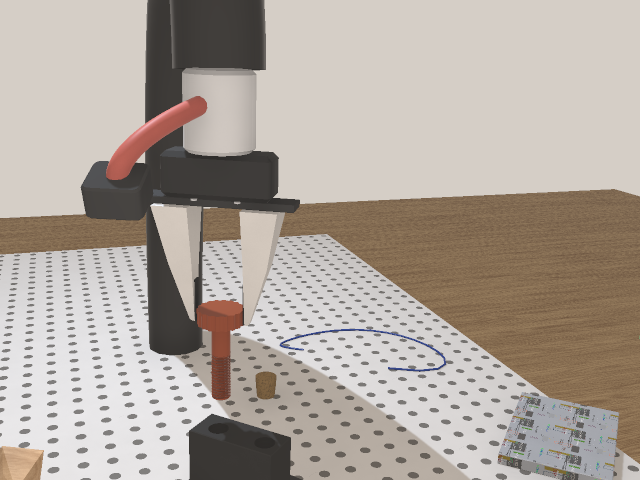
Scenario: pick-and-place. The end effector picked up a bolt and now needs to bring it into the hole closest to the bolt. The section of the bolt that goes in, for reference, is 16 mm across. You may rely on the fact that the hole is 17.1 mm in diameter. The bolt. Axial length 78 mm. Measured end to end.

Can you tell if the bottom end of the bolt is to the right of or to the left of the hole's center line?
right

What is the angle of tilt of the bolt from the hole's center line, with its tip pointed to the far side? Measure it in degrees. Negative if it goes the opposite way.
0

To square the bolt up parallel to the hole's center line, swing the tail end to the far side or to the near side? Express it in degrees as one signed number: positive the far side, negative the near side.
0

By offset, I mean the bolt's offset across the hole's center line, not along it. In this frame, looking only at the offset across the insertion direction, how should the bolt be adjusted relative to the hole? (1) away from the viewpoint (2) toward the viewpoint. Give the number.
2

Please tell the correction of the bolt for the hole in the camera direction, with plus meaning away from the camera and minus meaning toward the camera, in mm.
-10.6 mm

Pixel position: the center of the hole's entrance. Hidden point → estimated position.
(218, 428)

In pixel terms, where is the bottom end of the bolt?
(221, 396)

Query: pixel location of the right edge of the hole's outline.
(228, 428)

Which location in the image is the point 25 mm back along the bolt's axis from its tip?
(221, 368)

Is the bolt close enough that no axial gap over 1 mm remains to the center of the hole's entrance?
no

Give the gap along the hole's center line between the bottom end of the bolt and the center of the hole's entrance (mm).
23.9 mm

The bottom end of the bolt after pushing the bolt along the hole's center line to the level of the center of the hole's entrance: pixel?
(221, 421)

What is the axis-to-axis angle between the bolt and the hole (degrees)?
0°
